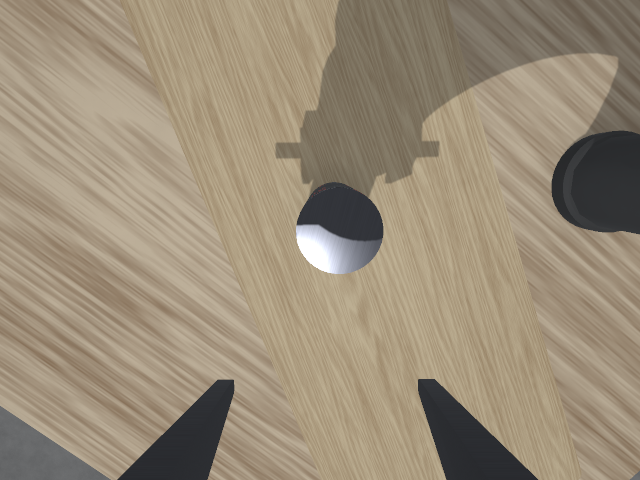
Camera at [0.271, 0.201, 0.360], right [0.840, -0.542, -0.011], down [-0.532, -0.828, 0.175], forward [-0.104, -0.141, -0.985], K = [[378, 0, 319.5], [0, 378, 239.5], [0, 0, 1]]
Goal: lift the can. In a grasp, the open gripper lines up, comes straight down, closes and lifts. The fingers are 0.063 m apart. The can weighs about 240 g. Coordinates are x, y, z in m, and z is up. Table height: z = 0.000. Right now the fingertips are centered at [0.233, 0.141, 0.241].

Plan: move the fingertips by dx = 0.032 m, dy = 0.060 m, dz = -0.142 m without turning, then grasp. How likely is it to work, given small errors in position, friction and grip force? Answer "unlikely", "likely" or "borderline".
unlikely

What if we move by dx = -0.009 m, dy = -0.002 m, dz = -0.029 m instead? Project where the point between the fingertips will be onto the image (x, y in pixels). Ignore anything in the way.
[310, 359]

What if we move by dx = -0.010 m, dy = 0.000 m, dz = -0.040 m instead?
[307, 346]

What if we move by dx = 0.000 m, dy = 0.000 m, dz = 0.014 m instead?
[326, 410]

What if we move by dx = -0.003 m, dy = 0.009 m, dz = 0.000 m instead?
[304, 367]

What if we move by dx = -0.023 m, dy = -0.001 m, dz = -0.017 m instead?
[278, 391]

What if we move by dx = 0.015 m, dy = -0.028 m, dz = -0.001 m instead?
[404, 424]

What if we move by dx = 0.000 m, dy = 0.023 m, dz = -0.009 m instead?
[290, 320]

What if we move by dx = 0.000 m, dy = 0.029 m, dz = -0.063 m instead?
[293, 269]
